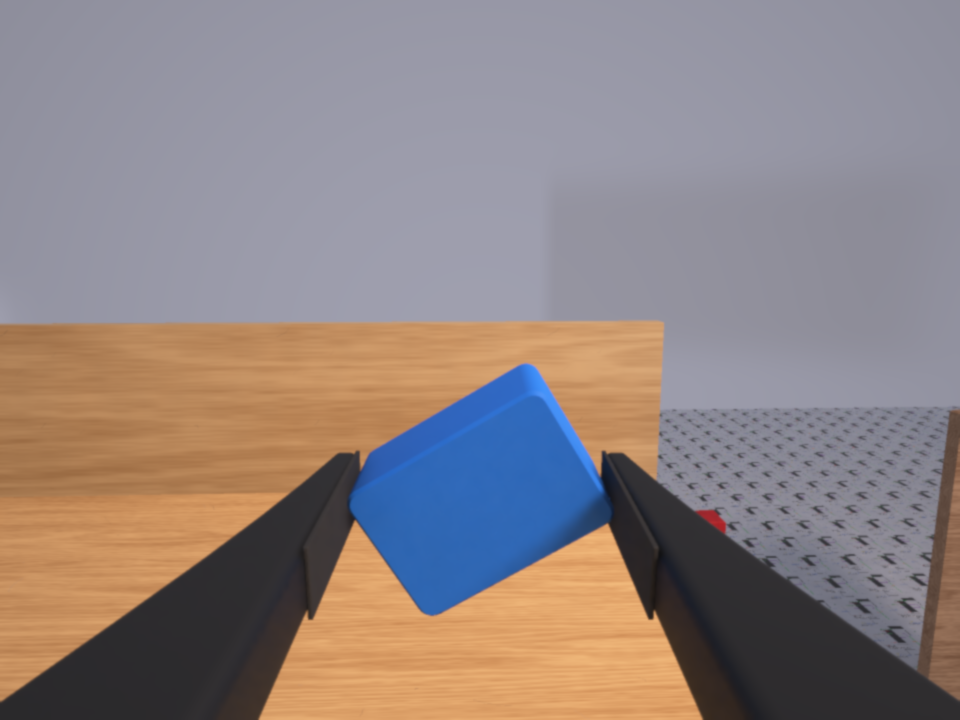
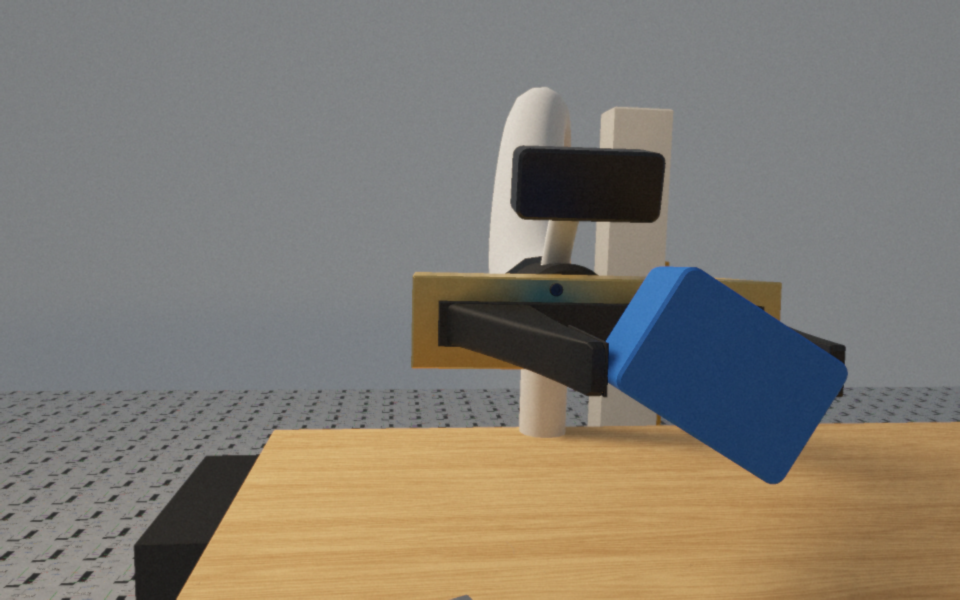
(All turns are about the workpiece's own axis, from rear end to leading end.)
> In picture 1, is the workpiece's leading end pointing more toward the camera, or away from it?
away

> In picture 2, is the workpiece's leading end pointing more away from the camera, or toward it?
toward

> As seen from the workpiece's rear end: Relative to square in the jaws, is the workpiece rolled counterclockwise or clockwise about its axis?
counterclockwise
